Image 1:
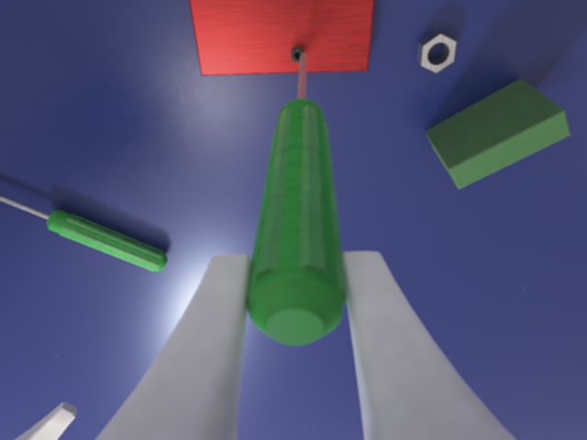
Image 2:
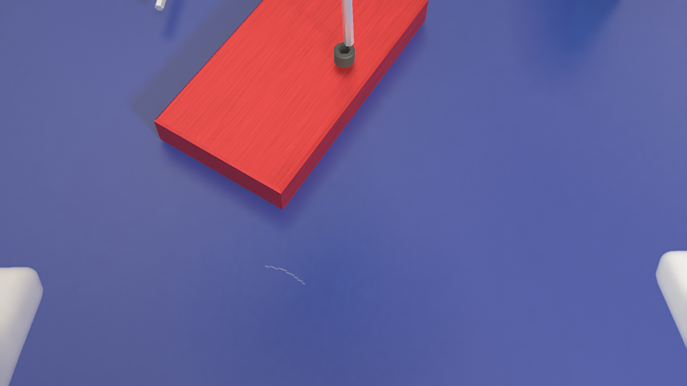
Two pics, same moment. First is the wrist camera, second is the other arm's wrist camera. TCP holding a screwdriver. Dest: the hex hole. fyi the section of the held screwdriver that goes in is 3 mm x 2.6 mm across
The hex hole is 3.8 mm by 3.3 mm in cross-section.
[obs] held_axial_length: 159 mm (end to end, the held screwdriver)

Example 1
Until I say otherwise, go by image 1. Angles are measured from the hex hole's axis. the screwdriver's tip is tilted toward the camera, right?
no

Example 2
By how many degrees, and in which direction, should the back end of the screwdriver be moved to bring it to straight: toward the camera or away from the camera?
2°, away from the camera

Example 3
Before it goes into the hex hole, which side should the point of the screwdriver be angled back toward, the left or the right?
It should be angled back toward the left.

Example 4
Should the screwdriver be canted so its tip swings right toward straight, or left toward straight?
Left

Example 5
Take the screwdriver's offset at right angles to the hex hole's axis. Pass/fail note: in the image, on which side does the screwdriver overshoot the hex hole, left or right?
Right

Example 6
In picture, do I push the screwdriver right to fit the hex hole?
No

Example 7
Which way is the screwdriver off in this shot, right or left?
It's off to the right.
